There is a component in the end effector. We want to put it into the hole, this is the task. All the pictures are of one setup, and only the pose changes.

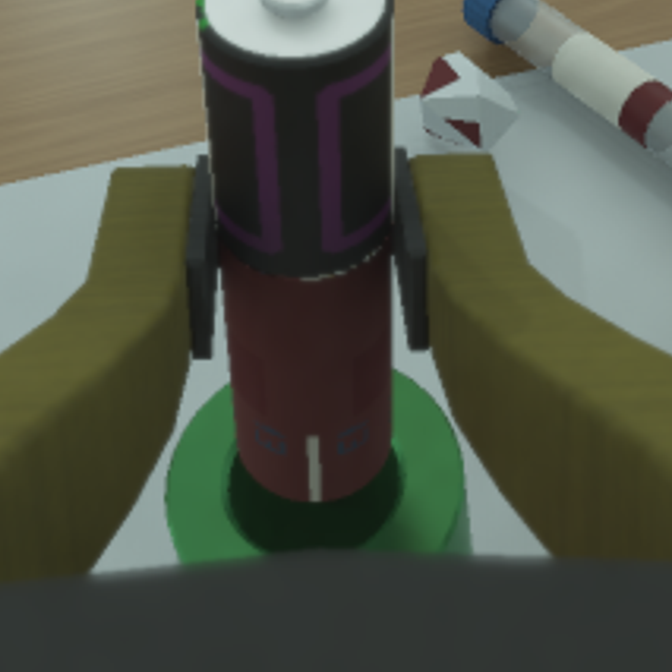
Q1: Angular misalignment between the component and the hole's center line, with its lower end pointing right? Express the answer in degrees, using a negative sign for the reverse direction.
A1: -6

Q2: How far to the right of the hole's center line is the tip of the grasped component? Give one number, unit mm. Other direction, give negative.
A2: 1
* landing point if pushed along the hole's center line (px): (322, 473)
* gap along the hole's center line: 6 mm

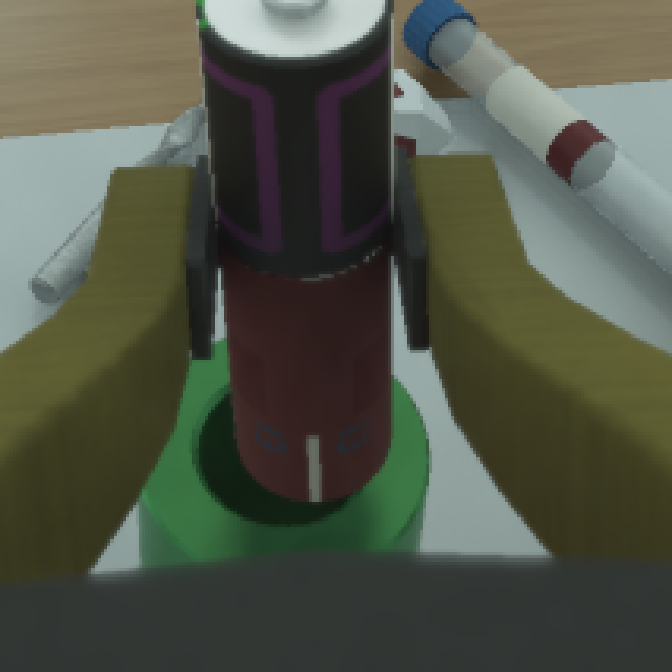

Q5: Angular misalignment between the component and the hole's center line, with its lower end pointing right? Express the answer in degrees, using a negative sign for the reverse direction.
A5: 4

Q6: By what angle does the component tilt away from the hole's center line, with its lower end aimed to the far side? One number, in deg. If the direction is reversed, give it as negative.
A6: 1

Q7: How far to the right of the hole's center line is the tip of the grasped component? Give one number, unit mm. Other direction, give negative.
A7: 3
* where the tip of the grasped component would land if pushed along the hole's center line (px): (311, 475)
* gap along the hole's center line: 6 mm

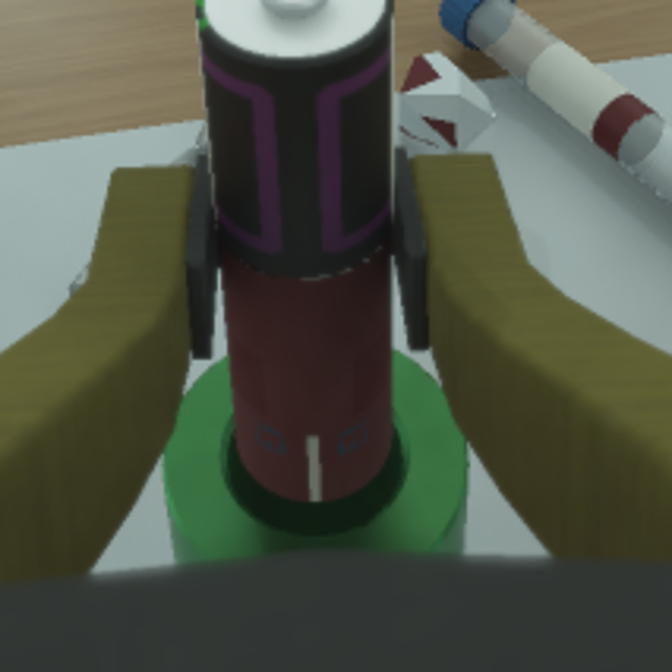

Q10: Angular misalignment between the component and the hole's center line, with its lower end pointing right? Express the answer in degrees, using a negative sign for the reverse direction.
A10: 0

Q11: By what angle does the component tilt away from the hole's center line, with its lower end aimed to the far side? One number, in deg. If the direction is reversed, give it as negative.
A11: 0

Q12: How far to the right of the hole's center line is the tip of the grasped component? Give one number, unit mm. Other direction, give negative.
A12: 0
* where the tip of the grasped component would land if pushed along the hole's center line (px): (314, 450)
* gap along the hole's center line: 2 mm

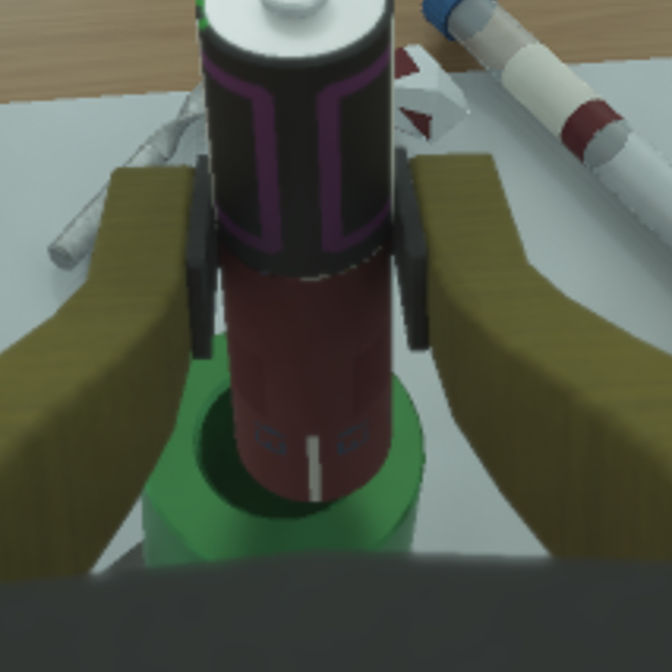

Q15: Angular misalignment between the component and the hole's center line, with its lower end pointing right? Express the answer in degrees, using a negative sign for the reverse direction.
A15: 4

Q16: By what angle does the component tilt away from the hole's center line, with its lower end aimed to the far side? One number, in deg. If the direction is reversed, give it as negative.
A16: -2

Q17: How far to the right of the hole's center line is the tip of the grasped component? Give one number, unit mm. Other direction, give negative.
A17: 3
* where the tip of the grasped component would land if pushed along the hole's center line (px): (309, 491)
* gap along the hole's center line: 9 mm

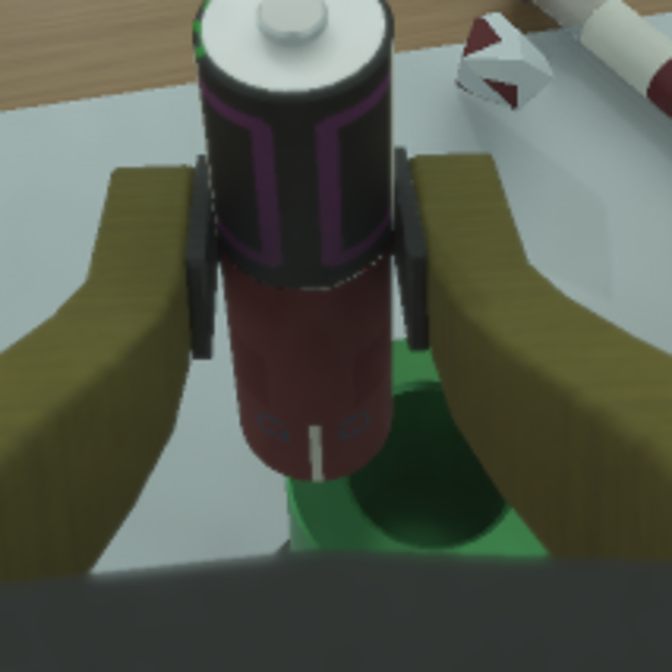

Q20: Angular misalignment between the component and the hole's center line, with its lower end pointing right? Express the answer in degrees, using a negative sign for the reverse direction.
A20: 1

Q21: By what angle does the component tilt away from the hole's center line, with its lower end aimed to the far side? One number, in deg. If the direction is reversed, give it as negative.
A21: 0

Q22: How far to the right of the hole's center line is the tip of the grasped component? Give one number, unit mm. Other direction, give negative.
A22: -11
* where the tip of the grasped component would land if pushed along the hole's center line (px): (318, 468)
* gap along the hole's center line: 10 mm

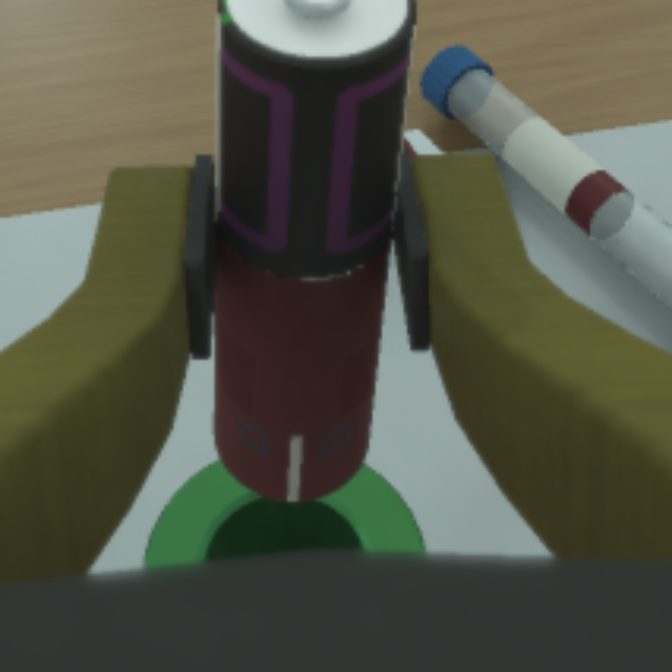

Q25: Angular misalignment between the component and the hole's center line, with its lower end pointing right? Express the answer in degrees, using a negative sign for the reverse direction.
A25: -4

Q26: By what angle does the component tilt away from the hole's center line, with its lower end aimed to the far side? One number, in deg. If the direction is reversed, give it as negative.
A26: 0

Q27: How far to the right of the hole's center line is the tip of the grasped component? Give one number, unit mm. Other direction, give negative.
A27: 1
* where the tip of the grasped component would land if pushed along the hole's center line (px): (298, 555)
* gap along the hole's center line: 20 mm

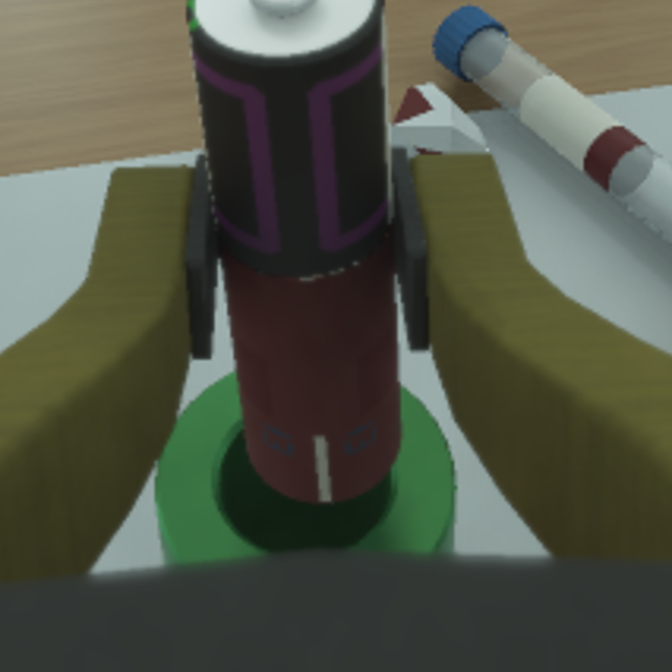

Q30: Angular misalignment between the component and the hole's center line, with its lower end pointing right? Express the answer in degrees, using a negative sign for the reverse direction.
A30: 2

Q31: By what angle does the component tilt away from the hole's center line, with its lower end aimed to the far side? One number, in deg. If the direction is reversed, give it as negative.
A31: 1

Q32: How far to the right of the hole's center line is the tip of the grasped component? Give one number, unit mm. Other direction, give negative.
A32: 2
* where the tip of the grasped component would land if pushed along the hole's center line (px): (325, 477)
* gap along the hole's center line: 6 mm

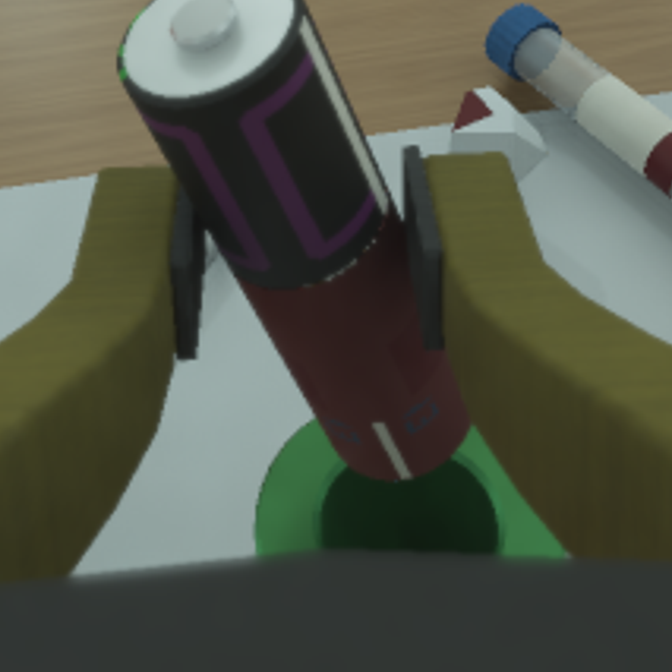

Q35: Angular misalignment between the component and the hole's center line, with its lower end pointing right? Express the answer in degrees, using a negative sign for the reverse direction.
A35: 16

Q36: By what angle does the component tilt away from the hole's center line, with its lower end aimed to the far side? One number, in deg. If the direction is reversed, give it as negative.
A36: 5

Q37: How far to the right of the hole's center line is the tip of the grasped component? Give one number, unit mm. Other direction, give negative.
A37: -1
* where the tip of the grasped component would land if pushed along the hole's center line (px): (400, 462)
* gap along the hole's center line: 8 mm
